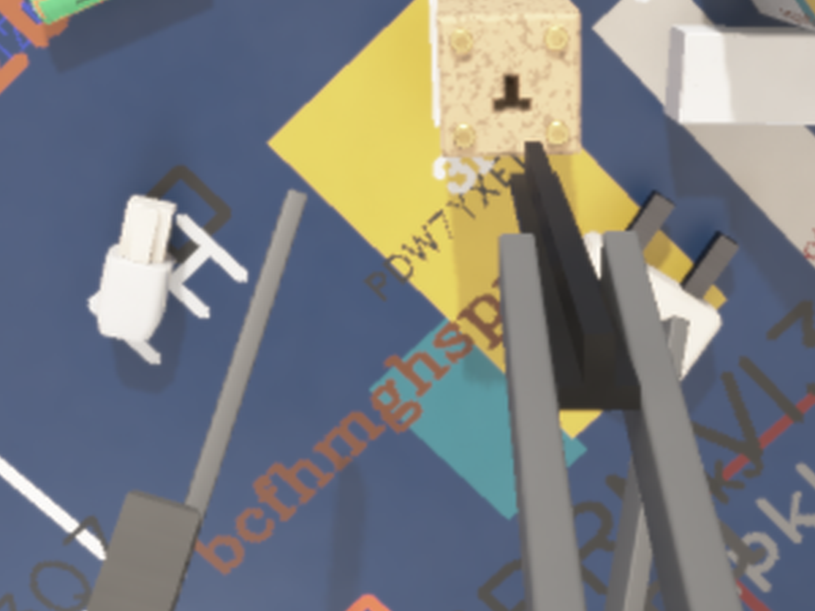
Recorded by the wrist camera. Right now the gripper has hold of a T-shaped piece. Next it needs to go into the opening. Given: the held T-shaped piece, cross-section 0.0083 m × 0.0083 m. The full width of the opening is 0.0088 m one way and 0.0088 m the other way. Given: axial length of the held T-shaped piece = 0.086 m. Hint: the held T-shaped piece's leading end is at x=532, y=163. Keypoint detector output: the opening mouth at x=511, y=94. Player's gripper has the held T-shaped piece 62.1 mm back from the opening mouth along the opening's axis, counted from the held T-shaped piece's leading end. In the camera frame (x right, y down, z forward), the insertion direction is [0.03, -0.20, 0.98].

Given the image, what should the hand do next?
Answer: It's lined up and straight, so guide it straight in.
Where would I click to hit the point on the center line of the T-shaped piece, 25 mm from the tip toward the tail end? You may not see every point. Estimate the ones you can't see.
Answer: x=545, y=203
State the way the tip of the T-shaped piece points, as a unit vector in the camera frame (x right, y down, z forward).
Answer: [0.03, -0.19, 0.98]
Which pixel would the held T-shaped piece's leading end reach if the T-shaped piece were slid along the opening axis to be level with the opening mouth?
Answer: x=512, y=94
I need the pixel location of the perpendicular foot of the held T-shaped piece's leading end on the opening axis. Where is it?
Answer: x=532, y=163
